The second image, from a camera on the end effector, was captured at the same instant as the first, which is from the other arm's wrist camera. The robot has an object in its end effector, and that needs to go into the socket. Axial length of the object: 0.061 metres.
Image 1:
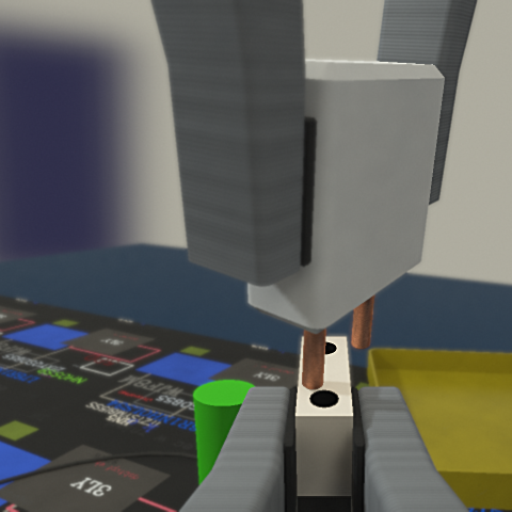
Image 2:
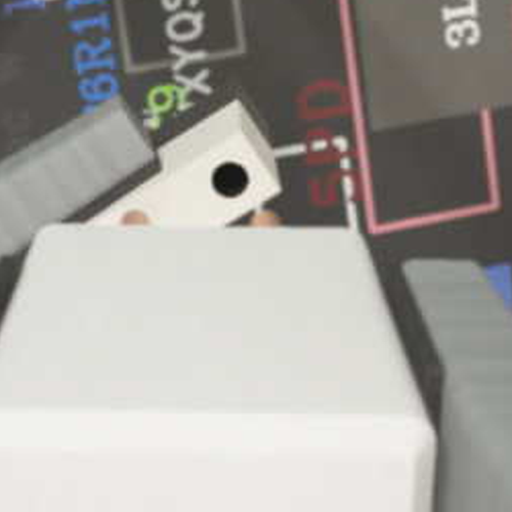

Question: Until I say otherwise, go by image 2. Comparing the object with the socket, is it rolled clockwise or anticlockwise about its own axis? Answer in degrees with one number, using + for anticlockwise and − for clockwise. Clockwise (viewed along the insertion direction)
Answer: -34
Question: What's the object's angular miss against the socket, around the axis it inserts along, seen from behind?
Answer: 34 degrees clockwise
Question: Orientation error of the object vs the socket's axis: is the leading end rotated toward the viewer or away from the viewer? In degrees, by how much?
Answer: 3° toward
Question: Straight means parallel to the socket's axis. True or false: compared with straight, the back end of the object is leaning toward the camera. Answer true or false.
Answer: false
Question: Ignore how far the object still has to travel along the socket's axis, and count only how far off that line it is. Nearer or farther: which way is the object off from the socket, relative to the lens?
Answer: Farther
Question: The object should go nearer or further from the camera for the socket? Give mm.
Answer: Nearer, 0.9 mm.
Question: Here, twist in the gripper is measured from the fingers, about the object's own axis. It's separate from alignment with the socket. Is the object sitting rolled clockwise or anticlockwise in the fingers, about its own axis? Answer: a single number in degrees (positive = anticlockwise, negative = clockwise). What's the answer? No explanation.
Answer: 0
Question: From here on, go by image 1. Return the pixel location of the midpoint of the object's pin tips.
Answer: (338, 363)
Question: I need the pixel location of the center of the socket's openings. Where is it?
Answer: (324, 371)
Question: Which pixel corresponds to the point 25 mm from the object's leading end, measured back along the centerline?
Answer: (345, 255)
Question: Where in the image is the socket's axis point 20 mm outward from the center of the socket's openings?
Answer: (324, 284)
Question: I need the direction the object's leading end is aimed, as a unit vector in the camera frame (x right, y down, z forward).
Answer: [-0.05, 0.93, 0.37]
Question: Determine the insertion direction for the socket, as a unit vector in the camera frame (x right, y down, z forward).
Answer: [0.00, 0.94, 0.35]
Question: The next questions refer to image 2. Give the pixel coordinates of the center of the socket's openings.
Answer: (175, 214)
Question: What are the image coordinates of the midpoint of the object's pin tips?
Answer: (200, 222)
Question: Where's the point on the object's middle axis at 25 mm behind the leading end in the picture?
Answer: (198, 308)
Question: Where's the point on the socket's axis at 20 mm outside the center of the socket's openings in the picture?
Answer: (169, 270)
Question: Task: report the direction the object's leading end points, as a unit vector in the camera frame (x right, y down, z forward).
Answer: [0.01, -0.22, 0.98]
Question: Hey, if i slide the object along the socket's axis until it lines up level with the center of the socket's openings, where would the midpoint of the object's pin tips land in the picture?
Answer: (200, 221)
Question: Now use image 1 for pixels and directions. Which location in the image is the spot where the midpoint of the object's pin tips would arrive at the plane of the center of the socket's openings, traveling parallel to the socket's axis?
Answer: (338, 365)
